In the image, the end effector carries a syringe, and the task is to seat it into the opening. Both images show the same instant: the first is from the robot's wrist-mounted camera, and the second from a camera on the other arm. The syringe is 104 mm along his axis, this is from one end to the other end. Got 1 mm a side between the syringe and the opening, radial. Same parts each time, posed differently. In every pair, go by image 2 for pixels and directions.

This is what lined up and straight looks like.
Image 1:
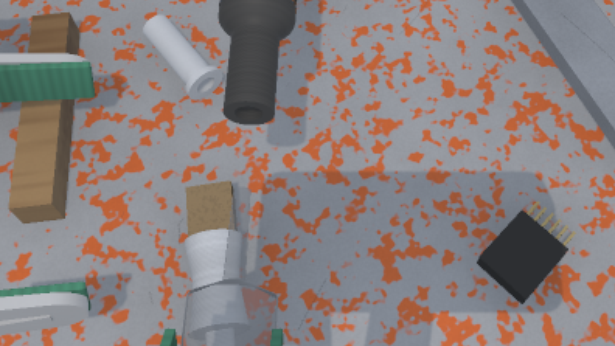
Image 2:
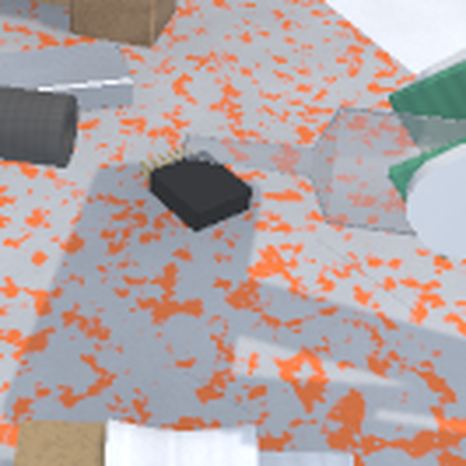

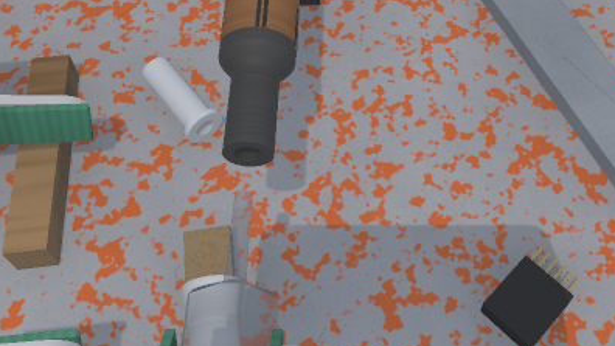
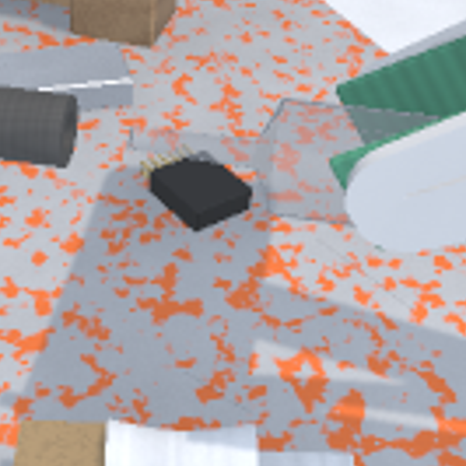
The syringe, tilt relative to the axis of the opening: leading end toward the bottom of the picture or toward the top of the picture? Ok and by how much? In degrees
0°
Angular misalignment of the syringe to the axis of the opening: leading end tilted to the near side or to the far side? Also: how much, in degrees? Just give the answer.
0°
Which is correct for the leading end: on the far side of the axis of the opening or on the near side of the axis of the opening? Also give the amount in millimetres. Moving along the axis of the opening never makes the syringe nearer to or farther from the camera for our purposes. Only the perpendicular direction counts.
0 mm
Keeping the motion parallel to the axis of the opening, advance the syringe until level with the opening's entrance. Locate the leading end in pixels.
x=68, y=129
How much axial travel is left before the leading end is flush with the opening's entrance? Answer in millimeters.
10 mm

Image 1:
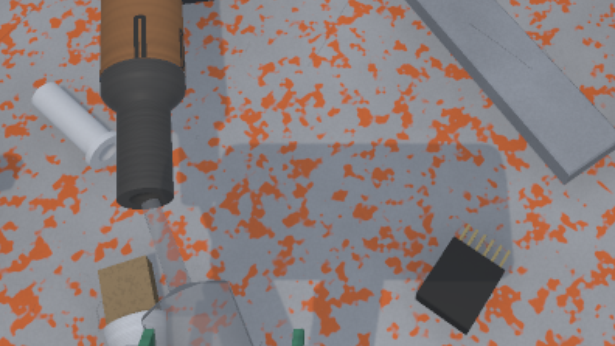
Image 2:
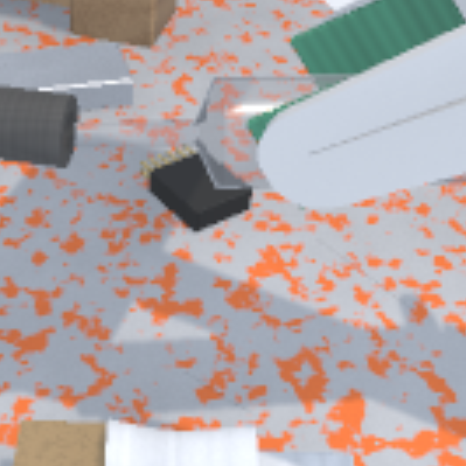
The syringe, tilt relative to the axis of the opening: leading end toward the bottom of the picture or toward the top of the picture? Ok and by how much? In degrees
8° down
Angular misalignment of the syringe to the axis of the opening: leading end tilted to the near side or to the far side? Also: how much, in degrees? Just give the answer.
15° to the near side
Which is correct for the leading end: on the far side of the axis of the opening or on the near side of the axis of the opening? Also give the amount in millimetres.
1 mm to the far side
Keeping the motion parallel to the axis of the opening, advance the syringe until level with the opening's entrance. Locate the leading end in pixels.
x=70, y=134
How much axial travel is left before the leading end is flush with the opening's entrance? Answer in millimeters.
1 mm

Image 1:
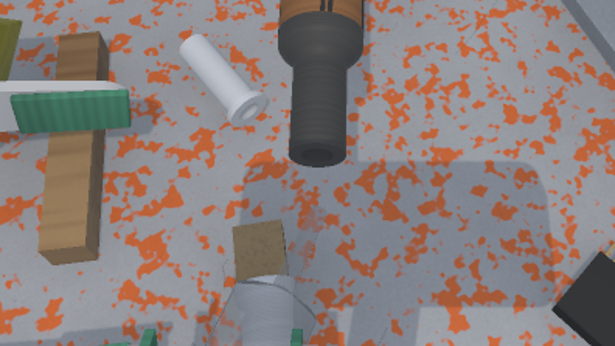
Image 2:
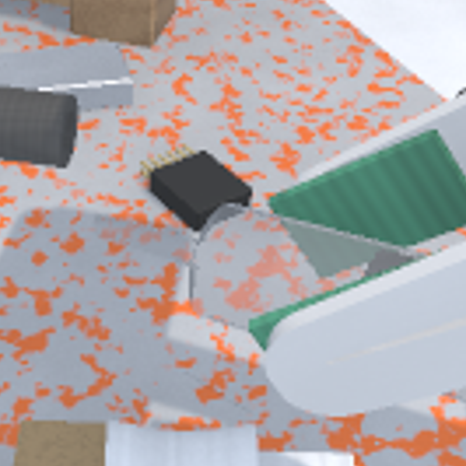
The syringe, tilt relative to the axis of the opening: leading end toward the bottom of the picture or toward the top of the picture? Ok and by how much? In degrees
6° up
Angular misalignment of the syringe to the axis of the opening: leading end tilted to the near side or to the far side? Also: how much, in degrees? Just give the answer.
22° to the far side
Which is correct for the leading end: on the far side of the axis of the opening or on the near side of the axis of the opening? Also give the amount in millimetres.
10 mm to the far side
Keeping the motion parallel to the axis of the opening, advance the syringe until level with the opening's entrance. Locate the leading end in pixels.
x=70, y=221
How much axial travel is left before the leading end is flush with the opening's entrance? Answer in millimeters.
5 mm

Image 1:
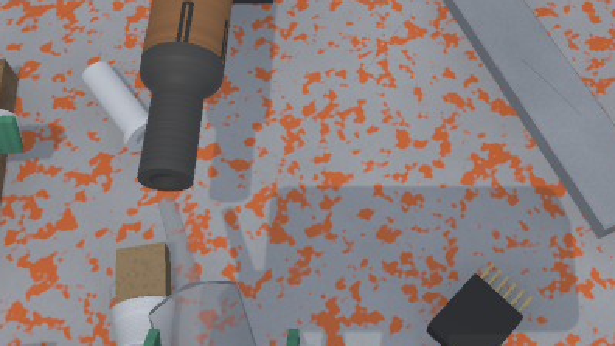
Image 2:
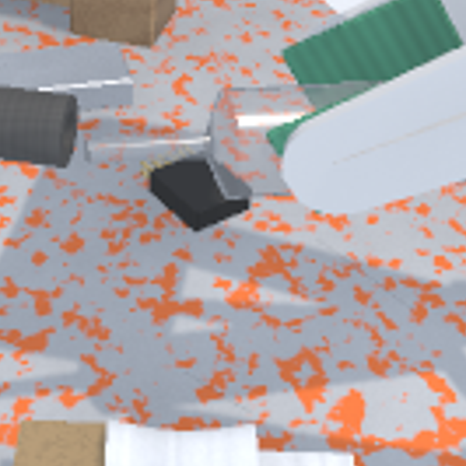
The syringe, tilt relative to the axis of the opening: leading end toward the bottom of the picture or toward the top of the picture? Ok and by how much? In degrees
10° down
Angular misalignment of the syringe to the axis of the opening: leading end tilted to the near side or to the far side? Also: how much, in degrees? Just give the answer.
19° to the near side
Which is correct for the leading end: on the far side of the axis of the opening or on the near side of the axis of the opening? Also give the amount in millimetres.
2 mm to the far side
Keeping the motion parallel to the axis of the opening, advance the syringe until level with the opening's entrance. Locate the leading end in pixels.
x=69, y=149
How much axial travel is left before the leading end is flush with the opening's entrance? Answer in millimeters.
3 mm

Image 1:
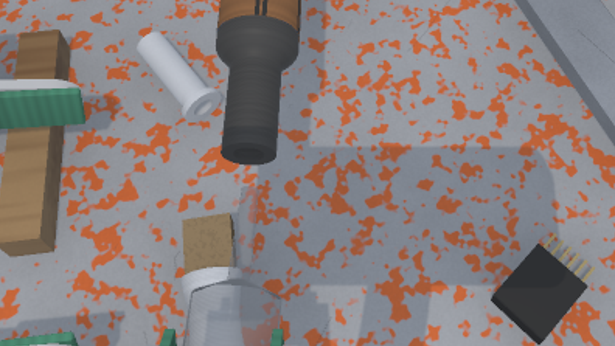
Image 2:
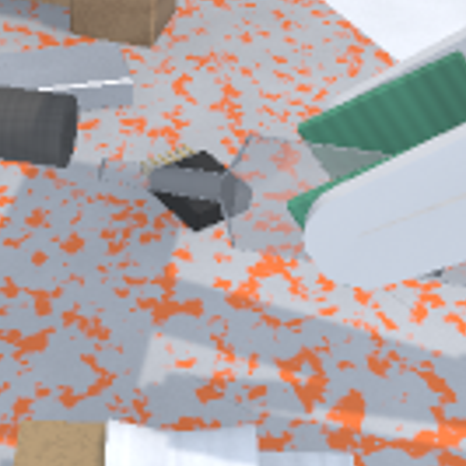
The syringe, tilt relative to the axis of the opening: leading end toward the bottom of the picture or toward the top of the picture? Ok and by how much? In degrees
1° up
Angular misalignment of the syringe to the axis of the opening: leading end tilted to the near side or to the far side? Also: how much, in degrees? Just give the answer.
2° to the far side
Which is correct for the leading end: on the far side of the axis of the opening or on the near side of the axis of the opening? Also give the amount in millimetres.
4 mm to the far side
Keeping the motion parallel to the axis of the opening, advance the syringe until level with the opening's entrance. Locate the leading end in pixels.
x=69, y=164
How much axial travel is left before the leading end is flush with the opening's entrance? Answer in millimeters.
5 mm
